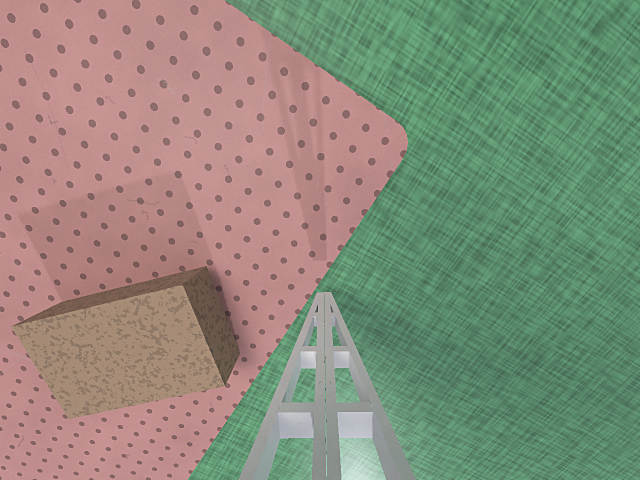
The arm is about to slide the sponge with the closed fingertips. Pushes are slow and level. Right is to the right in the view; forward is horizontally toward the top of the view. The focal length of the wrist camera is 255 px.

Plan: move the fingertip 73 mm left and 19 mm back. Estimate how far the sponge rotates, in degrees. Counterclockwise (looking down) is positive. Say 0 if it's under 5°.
0
